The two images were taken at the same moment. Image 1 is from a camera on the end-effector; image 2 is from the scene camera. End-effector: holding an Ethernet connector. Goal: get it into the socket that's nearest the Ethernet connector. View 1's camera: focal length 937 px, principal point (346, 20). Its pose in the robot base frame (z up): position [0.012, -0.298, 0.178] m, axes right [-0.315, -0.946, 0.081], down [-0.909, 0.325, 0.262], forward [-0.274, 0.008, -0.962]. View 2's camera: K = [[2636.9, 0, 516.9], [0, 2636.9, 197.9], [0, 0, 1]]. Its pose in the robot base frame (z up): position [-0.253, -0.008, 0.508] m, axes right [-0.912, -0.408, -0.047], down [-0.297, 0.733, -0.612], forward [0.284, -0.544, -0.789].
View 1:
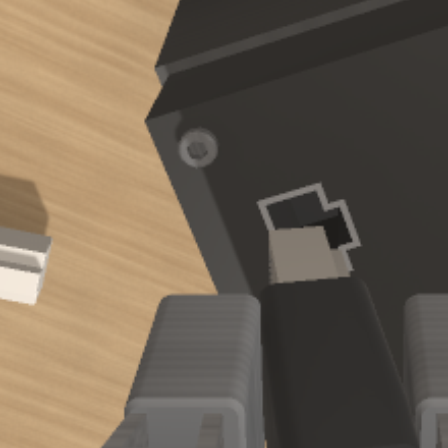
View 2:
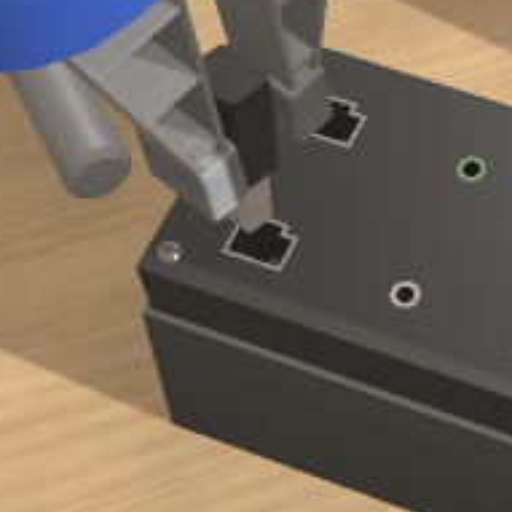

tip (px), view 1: (296, 270)

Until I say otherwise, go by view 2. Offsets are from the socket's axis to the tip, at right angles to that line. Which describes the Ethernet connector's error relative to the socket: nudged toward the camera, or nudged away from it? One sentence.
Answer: It's nudged away from the camera.

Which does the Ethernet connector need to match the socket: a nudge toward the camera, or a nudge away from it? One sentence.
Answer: It needs a nudge toward the camera.
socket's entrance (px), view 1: (305, 236)

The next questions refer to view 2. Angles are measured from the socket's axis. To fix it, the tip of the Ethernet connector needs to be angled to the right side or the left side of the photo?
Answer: It needs to be angled to the right side.

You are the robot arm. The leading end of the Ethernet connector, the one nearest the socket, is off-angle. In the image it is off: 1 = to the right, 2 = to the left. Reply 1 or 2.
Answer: 2

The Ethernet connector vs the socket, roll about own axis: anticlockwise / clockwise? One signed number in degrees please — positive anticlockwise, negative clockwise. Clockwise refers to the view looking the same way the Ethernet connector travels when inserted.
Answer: -18
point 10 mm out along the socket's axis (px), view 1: (302, 277)
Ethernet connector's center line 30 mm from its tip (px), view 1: (334, 435)
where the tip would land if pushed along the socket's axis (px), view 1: (300, 222)
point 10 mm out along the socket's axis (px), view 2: (252, 219)
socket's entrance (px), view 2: (260, 245)
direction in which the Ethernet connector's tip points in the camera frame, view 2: [-0.01, 0.67, 0.75]
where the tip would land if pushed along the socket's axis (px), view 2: (251, 241)
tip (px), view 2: (241, 211)
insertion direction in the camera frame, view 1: [0.00, -0.29, 0.96]

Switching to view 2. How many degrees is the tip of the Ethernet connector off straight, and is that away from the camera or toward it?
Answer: 7°, toward the camera

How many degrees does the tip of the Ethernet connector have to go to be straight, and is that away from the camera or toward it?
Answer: 7°, away from the camera

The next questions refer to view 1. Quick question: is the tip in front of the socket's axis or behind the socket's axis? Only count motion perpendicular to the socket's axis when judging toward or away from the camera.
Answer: in front

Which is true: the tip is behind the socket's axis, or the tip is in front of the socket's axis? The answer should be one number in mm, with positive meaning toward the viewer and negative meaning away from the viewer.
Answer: 2

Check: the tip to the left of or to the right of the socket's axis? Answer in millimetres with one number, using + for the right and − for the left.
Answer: -1
